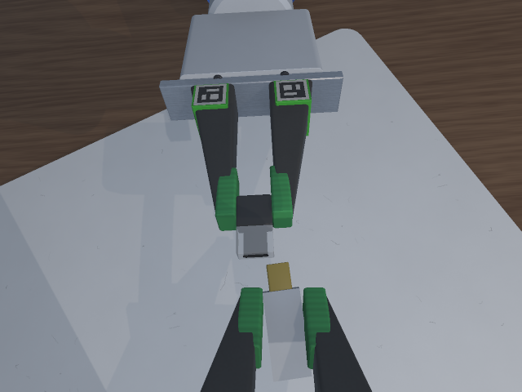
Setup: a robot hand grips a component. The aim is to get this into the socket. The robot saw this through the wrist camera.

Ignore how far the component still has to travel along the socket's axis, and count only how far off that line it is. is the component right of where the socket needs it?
yes

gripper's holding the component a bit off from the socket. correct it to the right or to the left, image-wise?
to the left

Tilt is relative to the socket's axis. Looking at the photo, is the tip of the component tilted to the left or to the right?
To the left.

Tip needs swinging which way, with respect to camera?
Away from the camera.

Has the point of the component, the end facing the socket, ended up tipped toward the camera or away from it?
Toward the camera

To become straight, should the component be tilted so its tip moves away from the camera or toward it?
It should be tilted so its tip moves away from the camera.
